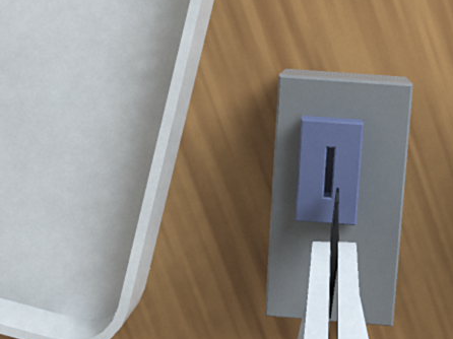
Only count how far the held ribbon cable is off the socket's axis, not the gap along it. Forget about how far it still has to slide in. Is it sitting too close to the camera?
No

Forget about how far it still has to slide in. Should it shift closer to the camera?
Yes

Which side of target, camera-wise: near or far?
Far.

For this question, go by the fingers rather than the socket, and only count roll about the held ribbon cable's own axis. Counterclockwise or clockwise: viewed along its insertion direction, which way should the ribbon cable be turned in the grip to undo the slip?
It should be turned counterclockwise in the grip.

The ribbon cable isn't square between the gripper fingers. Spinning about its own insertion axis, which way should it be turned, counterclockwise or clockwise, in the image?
counterclockwise

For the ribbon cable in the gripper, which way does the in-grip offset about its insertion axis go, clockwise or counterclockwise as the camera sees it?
clockwise

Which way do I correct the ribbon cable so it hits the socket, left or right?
left

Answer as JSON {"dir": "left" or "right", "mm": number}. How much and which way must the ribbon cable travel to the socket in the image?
{"dir": "left", "mm": 1.9}

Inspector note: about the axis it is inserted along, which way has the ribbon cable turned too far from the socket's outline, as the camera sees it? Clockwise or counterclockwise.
clockwise
